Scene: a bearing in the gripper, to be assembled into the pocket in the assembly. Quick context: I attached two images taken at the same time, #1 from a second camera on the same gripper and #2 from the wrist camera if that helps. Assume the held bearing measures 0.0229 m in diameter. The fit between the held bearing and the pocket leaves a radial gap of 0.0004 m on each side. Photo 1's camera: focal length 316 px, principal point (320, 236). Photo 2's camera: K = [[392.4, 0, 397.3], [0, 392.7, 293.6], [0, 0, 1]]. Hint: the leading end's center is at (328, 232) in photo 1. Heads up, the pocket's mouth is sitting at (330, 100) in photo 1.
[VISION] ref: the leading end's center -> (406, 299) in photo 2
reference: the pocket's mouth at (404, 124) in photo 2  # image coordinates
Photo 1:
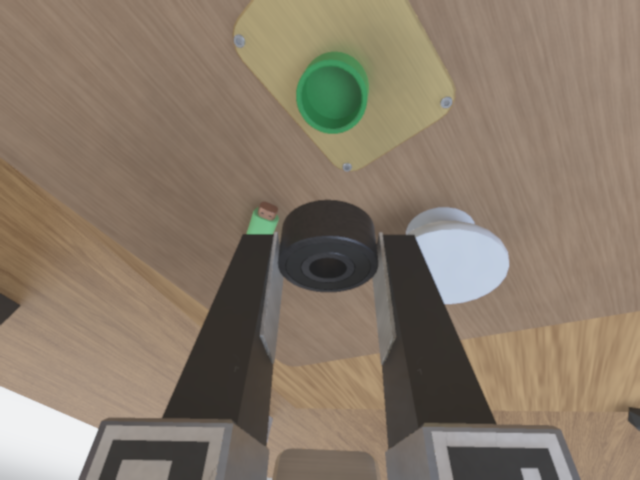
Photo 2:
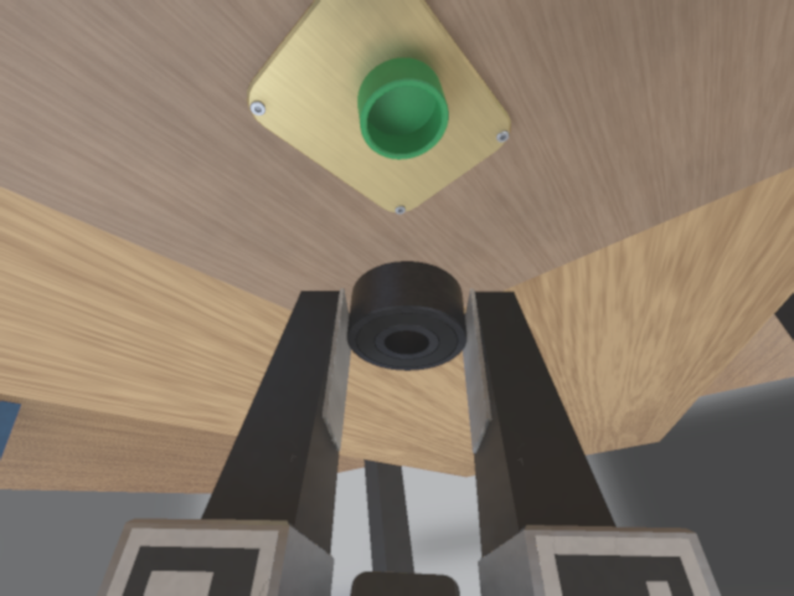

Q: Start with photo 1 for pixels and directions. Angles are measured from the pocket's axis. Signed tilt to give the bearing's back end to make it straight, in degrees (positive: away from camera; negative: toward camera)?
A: -6°

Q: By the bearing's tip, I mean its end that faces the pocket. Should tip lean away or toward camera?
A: away

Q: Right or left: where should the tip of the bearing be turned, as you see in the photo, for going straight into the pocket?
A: right

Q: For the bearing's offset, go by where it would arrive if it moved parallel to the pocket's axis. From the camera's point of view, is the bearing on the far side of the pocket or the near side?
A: The far side

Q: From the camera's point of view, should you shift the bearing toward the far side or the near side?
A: The near side
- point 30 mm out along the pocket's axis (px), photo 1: (317, 134)
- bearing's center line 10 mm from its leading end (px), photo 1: (327, 266)
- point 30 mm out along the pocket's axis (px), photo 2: (419, 192)
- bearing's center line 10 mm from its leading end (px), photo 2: (406, 340)
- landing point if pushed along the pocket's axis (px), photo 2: (375, 104)
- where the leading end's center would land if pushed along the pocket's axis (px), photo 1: (352, 120)
